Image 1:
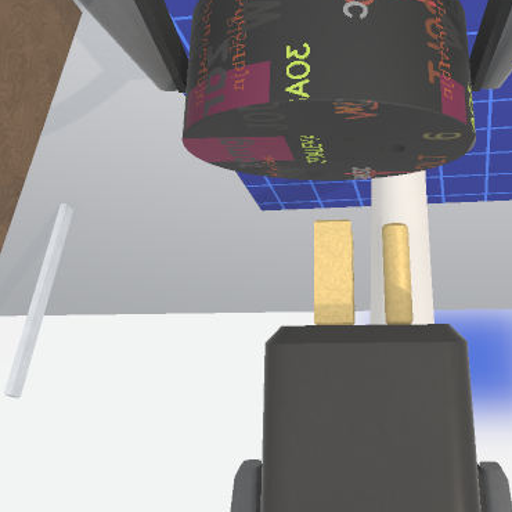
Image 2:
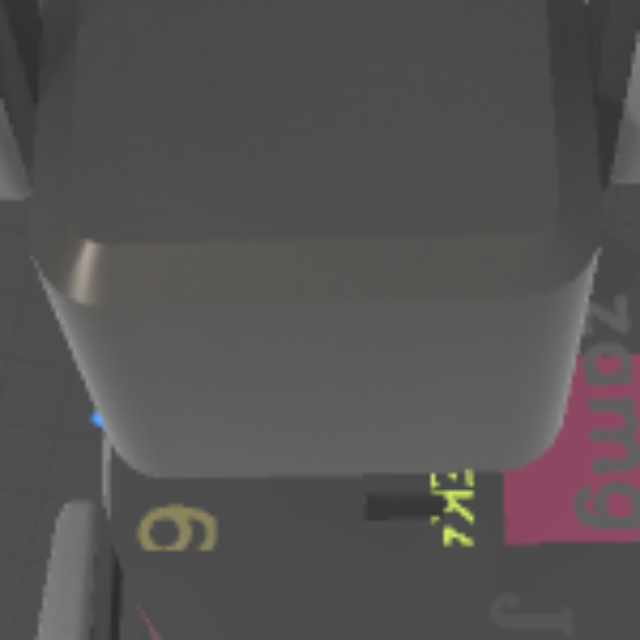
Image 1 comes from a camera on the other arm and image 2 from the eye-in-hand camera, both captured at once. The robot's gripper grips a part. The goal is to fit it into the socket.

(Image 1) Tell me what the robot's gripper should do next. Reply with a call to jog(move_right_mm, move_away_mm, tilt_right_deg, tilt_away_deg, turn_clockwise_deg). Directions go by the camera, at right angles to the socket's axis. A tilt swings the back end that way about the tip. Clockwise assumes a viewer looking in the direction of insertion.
jog(0.0, 0.4, 0, 0, 0)
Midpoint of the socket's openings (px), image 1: [361, 149]
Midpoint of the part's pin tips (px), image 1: [362, 225]
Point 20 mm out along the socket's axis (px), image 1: [363, 256]
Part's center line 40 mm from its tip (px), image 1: [369, 475]
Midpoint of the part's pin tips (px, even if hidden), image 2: [340, 383]
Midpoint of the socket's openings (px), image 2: [344, 436]
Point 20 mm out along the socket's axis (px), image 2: [339, 353]
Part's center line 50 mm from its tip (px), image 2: [314, 78]
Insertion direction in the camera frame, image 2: [0.02, 0.45, 0.89]
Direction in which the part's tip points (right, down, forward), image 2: [0.03, 0.45, 0.89]
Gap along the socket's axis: 14.4 mm
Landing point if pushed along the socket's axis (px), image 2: [344, 441]
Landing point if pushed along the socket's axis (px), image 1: [361, 149]
